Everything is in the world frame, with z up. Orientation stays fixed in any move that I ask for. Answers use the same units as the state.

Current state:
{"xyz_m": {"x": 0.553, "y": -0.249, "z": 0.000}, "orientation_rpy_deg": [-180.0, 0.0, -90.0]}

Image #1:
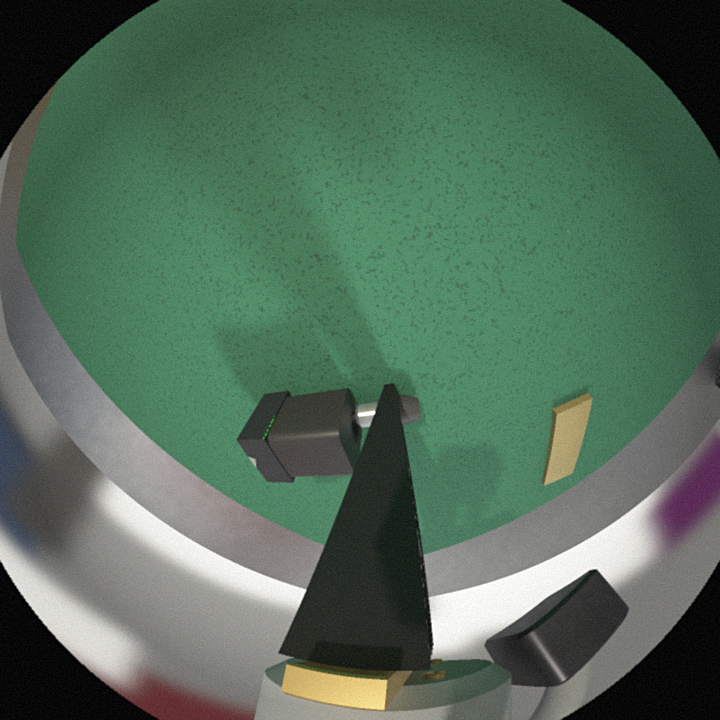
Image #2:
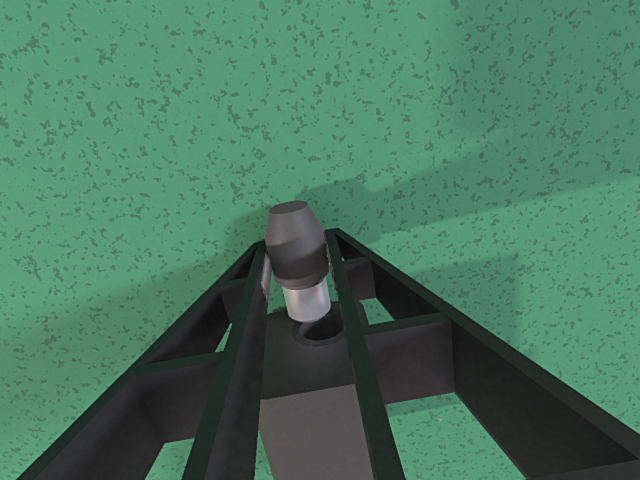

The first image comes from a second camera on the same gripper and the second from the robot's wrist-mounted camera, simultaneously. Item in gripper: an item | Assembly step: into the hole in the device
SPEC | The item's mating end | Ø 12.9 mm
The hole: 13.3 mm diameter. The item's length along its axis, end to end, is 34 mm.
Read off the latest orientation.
[-180.0, 0.0, -90.0]

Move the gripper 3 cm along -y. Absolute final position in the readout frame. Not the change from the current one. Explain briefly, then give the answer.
Now at {"x": 0.553, "y": -0.249, "z": 0.000}
Move by {"x": 0.000, "y": -0.030, "z": 0.000}
x: 0.553 + 0.000 = 0.553
y: -0.249 - 0.030 = -0.279
z: 0.000 + 0.000 = 0.000
Answer: {"x": 0.553, "y": -0.279, "z": 0.000}
